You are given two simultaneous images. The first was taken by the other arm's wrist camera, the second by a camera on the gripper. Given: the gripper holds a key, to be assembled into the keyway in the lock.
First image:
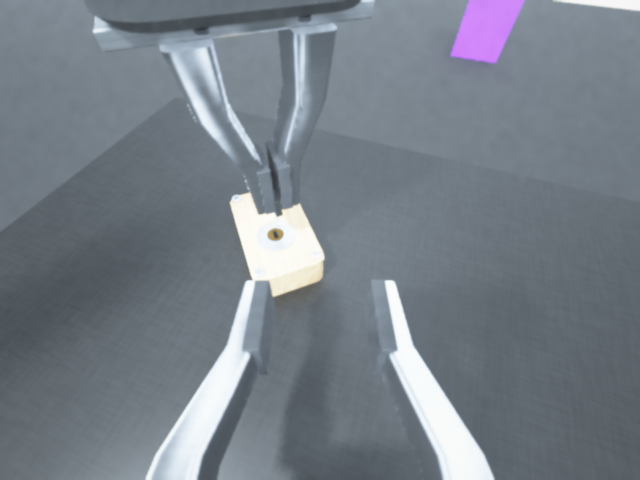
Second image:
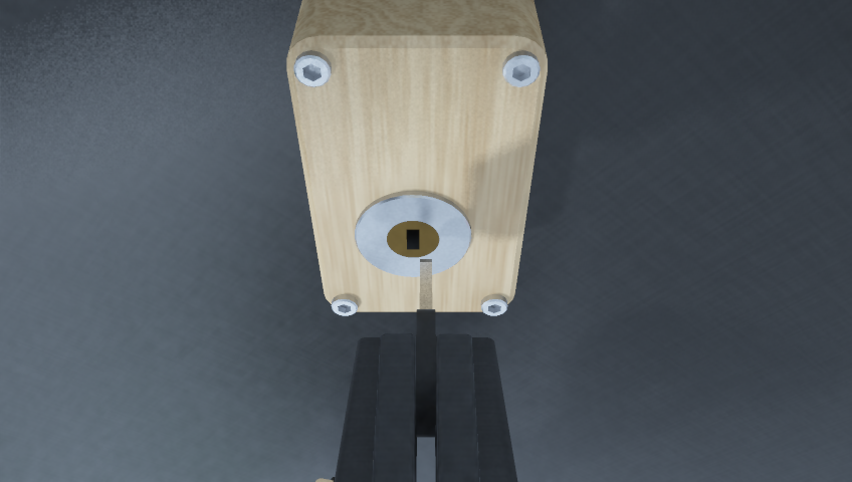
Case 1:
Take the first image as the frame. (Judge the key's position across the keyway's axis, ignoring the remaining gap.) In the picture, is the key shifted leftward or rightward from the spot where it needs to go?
It's shifted rightward.
